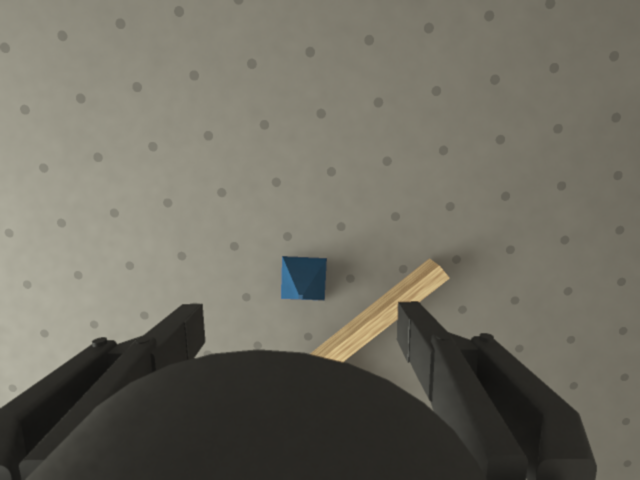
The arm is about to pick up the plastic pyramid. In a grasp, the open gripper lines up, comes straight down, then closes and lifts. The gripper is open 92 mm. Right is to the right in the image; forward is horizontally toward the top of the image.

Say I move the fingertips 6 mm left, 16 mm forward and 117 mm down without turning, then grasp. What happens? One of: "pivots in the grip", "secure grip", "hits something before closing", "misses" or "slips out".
misses

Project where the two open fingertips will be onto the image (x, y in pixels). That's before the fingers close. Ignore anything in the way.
[244, 243] and [358, 242]
